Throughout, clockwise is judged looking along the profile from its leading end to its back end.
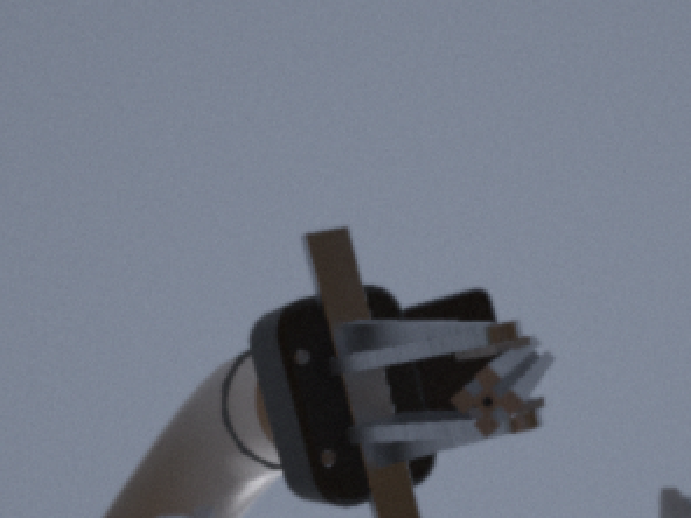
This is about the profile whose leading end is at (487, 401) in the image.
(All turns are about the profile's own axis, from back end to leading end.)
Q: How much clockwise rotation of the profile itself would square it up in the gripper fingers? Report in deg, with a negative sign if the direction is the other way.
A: 30
